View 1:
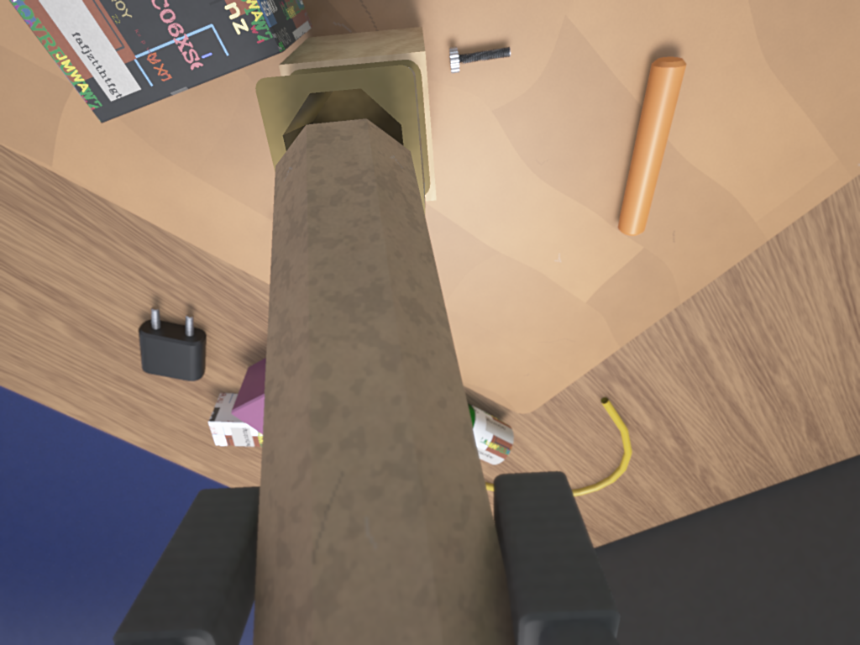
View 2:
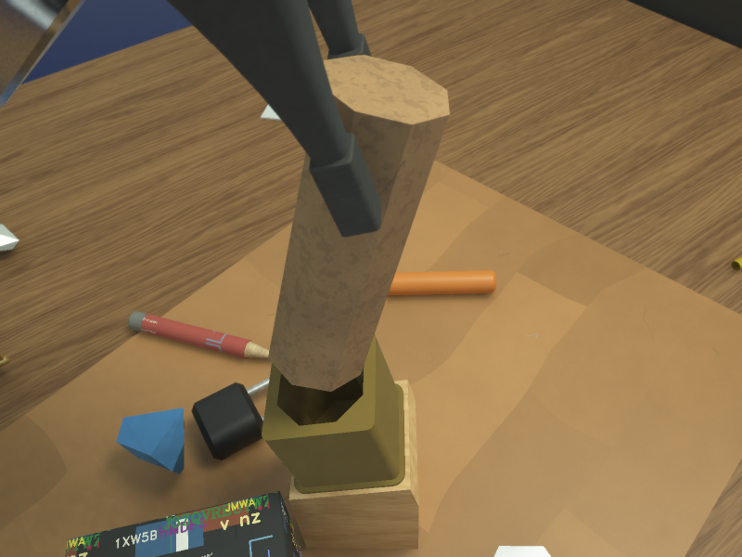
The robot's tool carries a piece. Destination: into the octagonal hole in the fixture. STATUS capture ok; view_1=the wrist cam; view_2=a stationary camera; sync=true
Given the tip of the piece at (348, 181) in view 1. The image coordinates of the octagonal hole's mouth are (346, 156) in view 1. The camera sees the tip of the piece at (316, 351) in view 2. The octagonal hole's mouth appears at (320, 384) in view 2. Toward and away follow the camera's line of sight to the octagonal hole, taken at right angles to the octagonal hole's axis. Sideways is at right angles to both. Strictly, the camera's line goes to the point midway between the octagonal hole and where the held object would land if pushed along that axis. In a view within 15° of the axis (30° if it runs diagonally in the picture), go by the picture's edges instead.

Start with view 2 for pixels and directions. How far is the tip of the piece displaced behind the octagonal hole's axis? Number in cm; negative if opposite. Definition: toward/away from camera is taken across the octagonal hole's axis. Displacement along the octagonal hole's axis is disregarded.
+0.04
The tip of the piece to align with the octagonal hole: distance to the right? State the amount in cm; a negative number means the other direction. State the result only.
-0.42
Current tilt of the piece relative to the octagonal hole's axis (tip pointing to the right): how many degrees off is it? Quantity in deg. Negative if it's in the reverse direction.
-27
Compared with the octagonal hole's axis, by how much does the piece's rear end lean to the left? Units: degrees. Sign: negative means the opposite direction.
-27
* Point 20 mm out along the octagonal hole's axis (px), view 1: (333, 170)
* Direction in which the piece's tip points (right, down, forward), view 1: [-0.16, -0.82, 0.56]
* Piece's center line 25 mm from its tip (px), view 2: (330, 300)
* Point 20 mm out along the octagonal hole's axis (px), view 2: (302, 352)
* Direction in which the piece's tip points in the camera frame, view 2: [-0.22, 0.72, 0.65]
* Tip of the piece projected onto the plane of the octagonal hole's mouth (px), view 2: (330, 377)
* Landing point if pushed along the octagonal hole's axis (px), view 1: (356, 169)
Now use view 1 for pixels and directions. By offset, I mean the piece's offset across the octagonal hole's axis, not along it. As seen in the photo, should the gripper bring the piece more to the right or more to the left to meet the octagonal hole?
It should bring it more to the left.
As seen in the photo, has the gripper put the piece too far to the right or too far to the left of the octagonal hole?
It has put it too far to the right.
